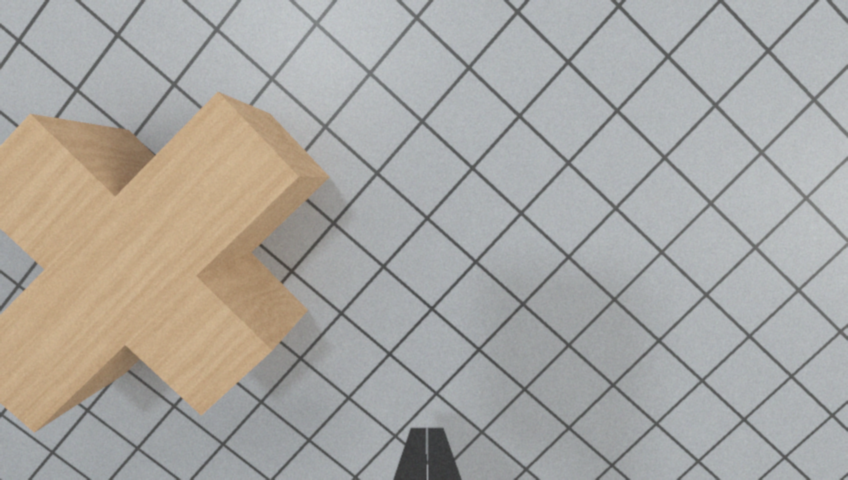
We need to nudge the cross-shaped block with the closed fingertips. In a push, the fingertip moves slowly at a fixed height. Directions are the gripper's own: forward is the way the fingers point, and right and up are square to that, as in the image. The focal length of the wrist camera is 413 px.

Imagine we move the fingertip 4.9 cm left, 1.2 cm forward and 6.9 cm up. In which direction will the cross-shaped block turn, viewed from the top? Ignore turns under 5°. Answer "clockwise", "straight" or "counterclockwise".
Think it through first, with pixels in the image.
The push goes from (427, 455) to (159, 115).
In the image, it goes mostly up.
The center of mass is at (162, 259). Projected to the push's height, it's at (144, 265).
The push's line passes right of the center of mass.
Pushing up, right of the center of mass, turns it counterclockwise.
Answer: counterclockwise

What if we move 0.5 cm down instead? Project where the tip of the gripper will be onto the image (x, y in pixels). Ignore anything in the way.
(427, 472)

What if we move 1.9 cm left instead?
(335, 456)
